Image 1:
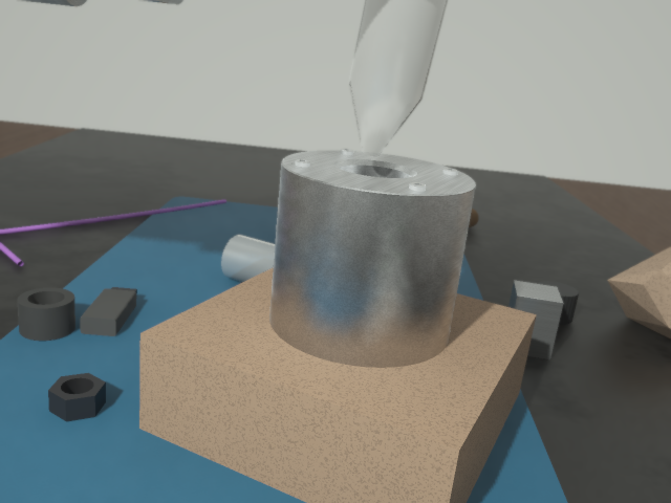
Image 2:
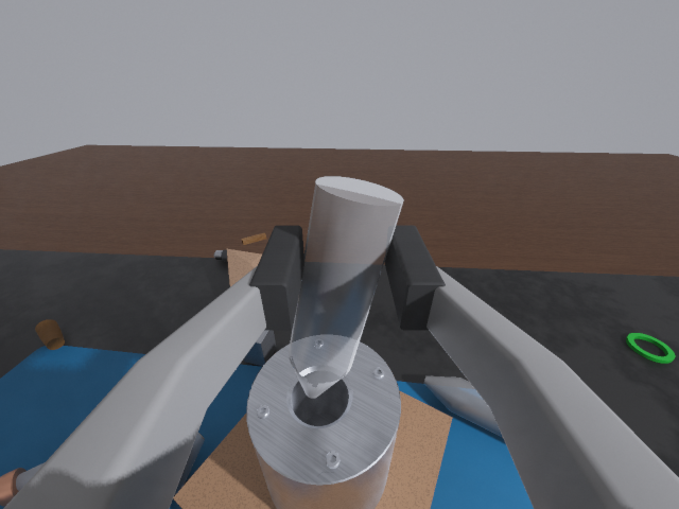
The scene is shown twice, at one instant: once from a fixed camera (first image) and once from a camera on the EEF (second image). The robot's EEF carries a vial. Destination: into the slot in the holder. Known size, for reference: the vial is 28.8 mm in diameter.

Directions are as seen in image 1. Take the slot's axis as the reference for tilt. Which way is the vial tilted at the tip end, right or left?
Left
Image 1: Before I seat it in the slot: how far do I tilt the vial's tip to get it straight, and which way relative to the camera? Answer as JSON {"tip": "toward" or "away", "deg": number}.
{"tip": "toward", "deg": 11}
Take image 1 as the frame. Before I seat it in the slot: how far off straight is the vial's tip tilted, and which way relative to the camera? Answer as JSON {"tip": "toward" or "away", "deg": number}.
{"tip": "away", "deg": 11}
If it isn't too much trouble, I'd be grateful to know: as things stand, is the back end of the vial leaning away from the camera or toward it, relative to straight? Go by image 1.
Toward
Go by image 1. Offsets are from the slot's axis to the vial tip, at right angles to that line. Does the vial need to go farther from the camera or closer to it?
Closer to the camera, by 3.0 mm.
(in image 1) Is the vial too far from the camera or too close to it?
Too far from the camera, by 3.0 mm.
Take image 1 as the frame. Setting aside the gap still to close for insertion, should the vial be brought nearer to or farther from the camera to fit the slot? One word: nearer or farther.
nearer
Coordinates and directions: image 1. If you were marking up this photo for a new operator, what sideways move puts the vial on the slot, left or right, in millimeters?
Right, 2.6 mm
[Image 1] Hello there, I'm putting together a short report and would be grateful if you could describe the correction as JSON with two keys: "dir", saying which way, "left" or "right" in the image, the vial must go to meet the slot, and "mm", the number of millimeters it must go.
{"dir": "right", "mm": 2.6}
